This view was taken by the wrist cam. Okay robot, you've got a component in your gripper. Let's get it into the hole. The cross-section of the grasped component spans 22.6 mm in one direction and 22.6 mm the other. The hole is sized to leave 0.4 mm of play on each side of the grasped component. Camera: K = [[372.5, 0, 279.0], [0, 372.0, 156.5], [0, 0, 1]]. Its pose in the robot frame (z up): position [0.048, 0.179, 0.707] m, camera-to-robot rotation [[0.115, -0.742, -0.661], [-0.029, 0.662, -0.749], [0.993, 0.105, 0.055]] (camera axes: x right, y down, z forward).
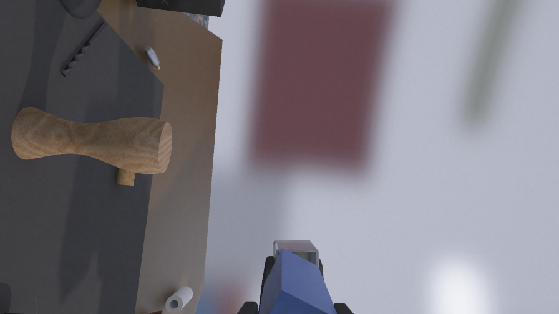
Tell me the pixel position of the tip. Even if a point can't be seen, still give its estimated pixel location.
(291, 275)
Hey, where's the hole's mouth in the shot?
(297, 271)
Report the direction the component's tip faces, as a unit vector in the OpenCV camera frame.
[0.01, 0.06, 1.00]
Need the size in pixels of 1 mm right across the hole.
1.6
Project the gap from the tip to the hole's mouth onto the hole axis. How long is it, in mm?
Unclear when looking along the axis: roughly 13 to 38 mm. A side view would settle it.
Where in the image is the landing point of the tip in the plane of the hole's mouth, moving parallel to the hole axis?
(288, 268)
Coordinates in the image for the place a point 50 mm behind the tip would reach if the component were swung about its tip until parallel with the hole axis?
(300, 304)
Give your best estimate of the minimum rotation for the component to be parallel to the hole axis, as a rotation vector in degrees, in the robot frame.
[2, -2, 0]
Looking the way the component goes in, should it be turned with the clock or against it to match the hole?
Against it
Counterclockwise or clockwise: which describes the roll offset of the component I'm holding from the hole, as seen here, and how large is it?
Clockwise, 26°.
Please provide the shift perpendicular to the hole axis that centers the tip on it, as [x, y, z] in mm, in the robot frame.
[-1.0, 1.1, 5.2]
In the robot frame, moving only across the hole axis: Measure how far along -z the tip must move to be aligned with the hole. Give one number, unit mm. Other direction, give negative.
-5.2
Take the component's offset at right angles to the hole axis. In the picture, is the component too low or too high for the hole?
It's too high in the picture.
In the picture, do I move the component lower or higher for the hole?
Move it lower in the picture.
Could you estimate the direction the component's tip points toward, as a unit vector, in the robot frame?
[-0.70, -0.71, 0.07]
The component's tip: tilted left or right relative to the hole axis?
Right
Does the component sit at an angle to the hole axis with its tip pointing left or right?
Right
